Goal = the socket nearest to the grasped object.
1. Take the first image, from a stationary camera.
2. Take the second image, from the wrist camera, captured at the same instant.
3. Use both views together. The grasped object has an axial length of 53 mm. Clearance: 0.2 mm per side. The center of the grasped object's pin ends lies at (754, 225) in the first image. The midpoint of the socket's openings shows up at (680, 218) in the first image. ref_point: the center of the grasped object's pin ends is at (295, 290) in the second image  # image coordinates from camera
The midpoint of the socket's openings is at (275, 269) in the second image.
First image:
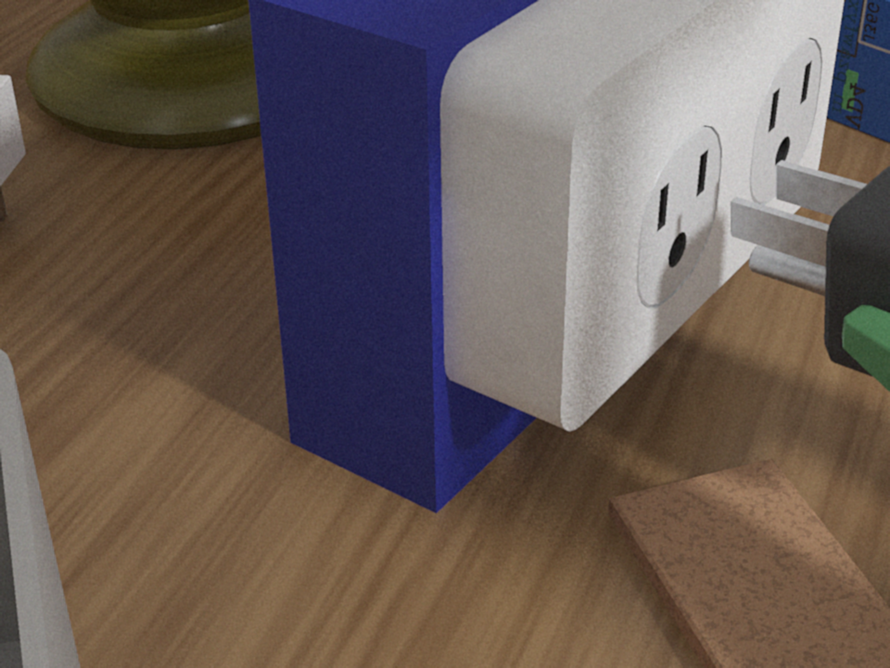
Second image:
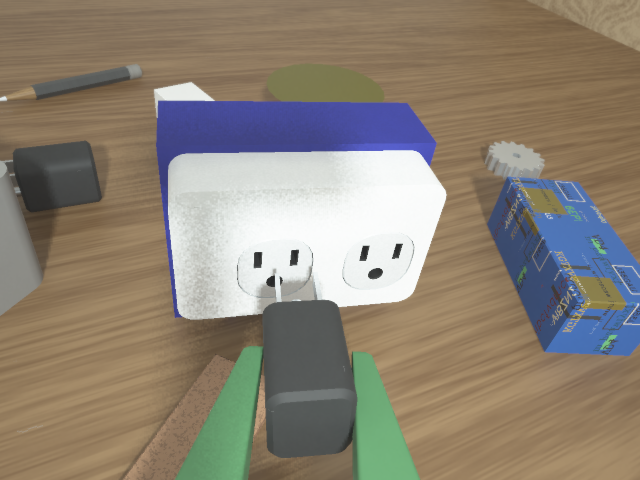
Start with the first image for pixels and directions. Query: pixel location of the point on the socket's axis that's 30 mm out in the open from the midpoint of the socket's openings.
(860, 278)
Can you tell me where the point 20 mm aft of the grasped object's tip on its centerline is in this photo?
(870, 262)
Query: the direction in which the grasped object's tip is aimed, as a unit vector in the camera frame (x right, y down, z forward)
[-0.74, -0.31, 0.60]
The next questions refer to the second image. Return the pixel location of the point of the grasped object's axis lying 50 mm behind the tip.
(310, 418)
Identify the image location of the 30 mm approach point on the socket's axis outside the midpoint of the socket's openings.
(290, 337)
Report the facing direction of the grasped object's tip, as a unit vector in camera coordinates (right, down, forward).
[-0.11, -0.59, 0.80]
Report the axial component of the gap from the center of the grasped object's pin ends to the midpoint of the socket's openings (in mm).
10.2 mm
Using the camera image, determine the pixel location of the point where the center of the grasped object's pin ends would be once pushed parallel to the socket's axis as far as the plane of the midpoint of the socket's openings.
(290, 269)
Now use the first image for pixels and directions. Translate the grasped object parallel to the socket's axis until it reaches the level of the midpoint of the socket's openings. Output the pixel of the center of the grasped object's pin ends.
(696, 206)
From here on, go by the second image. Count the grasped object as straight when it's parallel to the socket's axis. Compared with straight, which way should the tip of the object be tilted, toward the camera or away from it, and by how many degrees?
Toward the camera, 6°
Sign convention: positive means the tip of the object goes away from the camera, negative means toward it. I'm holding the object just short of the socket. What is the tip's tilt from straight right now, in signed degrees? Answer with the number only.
6
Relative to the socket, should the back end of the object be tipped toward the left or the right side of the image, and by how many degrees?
Toward the right side, 5 degrees
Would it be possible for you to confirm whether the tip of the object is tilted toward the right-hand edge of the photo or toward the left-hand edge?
It is tilted toward the right-hand edge.
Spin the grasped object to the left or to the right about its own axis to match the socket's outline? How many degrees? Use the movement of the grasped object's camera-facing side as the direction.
Right, 4°
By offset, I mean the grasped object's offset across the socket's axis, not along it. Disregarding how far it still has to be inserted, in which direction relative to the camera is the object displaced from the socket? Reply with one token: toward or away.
away
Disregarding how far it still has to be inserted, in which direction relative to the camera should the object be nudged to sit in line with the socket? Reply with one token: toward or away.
toward
